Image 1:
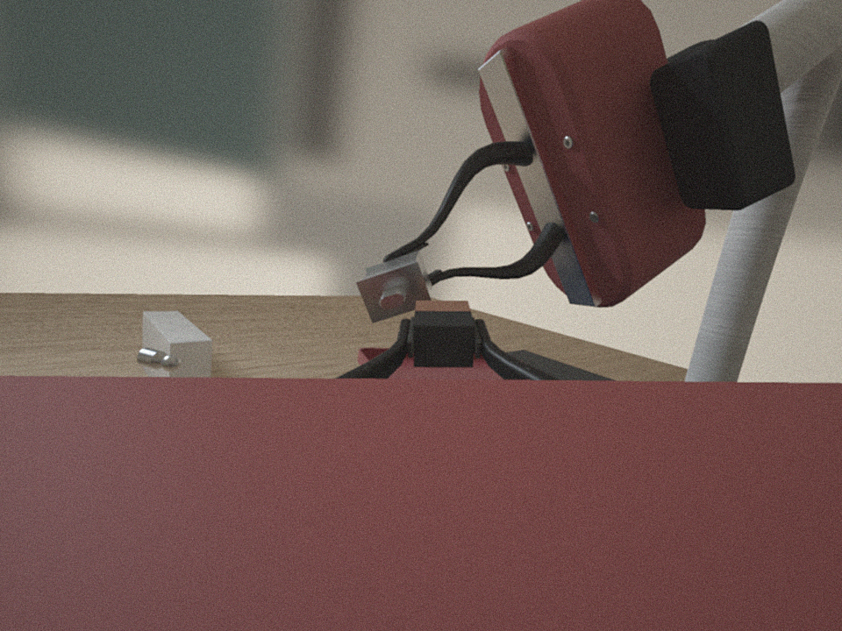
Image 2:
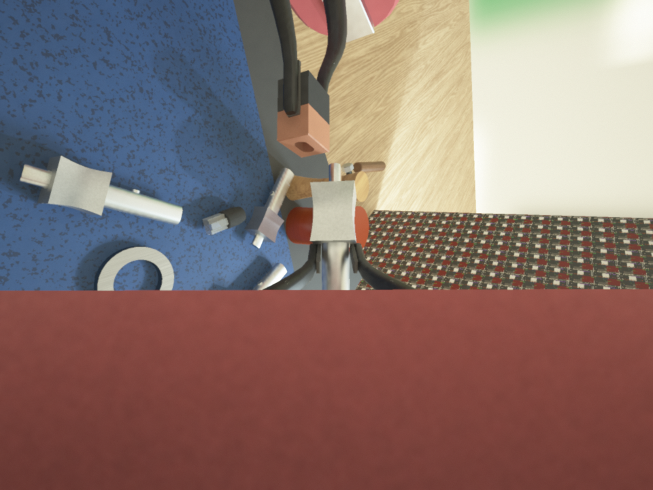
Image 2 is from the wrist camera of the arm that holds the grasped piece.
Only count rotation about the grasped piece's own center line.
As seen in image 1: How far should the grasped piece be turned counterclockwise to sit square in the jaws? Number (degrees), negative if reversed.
7
